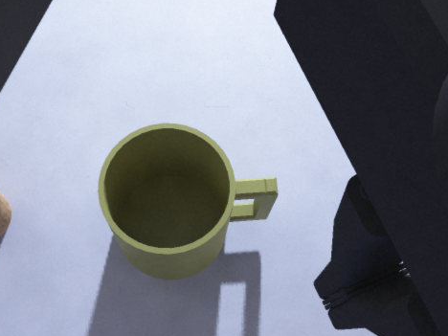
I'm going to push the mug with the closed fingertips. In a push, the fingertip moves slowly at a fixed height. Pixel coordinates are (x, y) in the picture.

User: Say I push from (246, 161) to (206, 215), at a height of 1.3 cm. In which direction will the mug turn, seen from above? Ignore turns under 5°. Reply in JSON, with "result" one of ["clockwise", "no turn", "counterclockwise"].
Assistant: {"result": "clockwise"}
